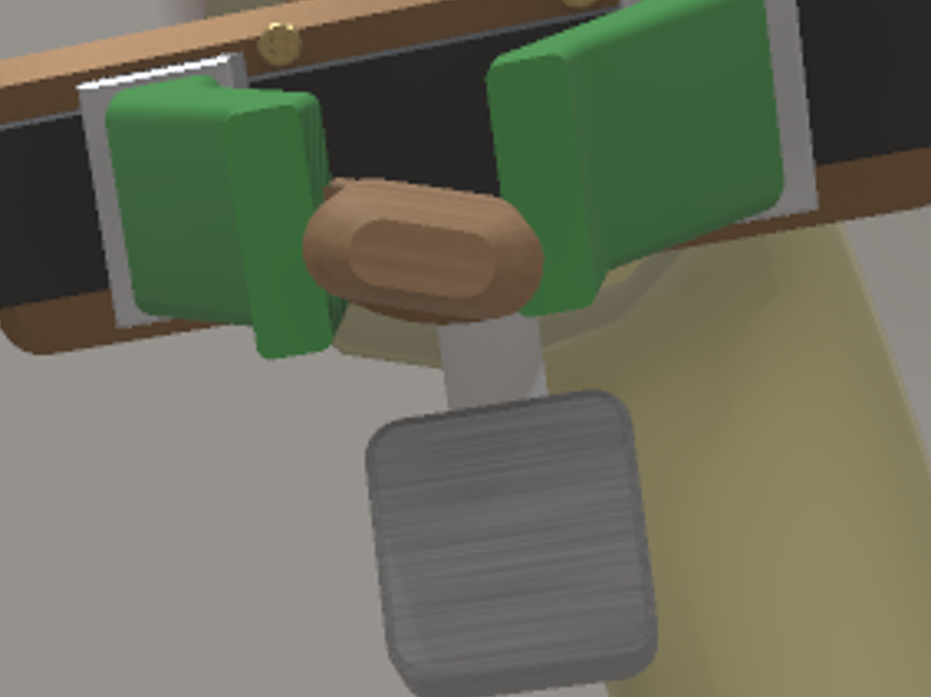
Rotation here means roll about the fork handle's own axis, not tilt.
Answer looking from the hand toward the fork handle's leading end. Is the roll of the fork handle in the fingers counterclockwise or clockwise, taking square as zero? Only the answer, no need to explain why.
Counterclockwise
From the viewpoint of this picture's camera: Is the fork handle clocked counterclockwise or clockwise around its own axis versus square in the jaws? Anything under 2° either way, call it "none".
Clockwise
